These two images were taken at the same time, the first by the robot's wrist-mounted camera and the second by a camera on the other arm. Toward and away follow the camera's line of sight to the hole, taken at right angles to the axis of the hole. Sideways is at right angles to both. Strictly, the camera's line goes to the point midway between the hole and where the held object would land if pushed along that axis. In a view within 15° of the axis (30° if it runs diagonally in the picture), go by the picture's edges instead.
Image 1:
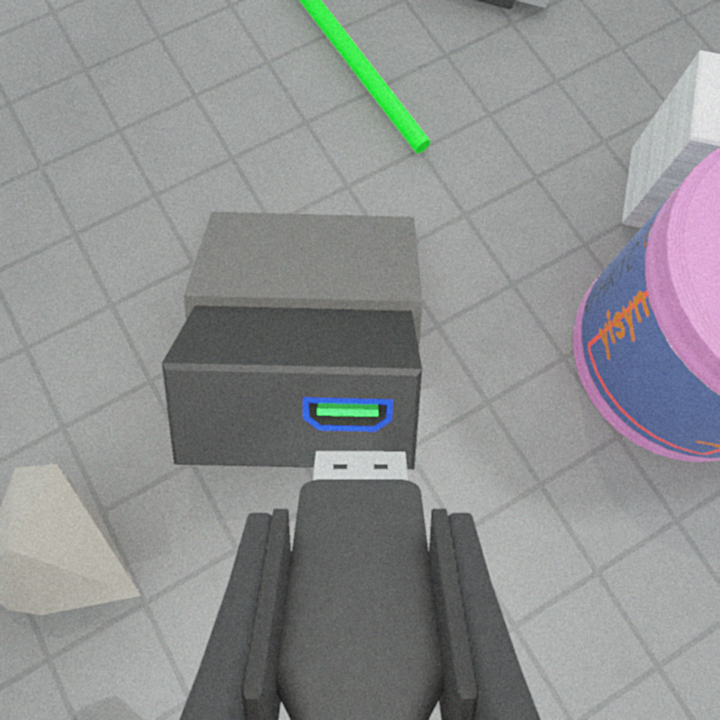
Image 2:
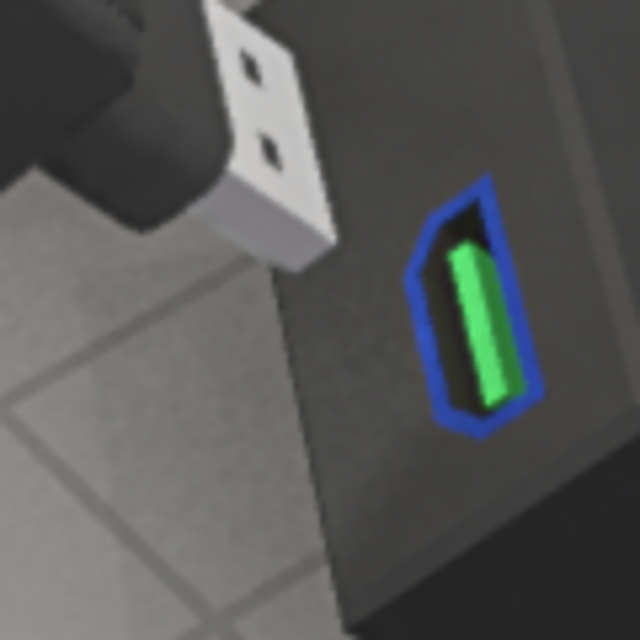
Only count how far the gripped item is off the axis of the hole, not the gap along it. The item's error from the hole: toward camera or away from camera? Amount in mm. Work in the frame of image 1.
Toward camera, 2 mm.
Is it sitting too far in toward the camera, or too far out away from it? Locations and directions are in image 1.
Too far in toward the camera
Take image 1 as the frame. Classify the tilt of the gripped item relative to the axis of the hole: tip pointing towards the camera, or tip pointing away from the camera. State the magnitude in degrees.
0.3° away
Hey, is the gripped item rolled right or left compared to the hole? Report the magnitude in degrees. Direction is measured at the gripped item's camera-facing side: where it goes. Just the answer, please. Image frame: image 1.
1.5° left
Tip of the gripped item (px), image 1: [360, 462]
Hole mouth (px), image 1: [347, 414]
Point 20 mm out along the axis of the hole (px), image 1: [345, 480]
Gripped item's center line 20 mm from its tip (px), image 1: [360, 550]
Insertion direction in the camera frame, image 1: [0.00, -0.45, 0.89]
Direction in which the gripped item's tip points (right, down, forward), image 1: [0.00, -0.45, 0.89]
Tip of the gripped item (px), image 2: [283, 173]
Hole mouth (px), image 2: [468, 316]
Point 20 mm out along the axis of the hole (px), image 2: [220, 149]
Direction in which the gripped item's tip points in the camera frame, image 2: [0.69, 0.46, 0.56]
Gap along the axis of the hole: 18 mm
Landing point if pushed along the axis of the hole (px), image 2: [508, 325]
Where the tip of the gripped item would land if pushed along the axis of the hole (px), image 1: [360, 404]
